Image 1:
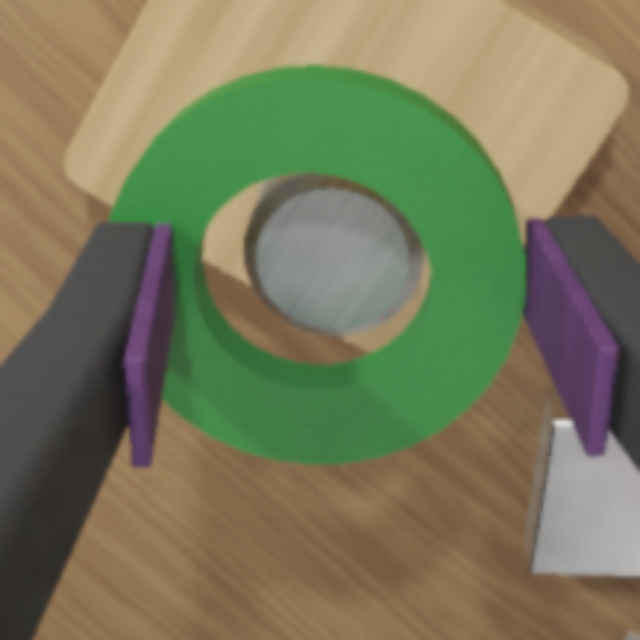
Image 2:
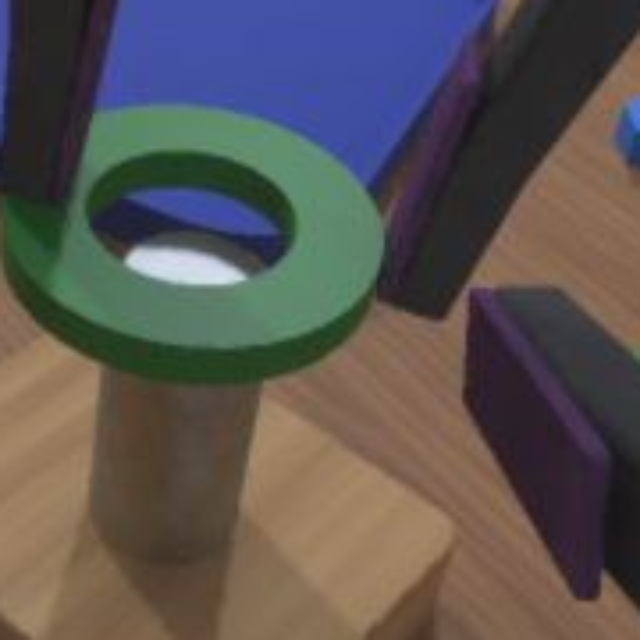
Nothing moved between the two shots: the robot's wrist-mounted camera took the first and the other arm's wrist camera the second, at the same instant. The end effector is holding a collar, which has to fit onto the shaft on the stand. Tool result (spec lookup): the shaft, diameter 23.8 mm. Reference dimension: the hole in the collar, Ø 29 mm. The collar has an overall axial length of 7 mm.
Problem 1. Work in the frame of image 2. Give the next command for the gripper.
It's lined up and straight, so guide it straight on.
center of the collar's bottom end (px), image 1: (316, 263)
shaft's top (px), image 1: (332, 260)
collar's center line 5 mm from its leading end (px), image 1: (312, 278)
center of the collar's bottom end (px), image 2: (186, 252)
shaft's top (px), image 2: (195, 276)
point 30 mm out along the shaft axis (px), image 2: (220, 99)
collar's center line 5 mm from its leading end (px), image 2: (189, 224)
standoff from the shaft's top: 3 mm
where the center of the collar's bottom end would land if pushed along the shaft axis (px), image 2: (183, 269)
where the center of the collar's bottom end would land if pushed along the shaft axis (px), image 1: (318, 253)
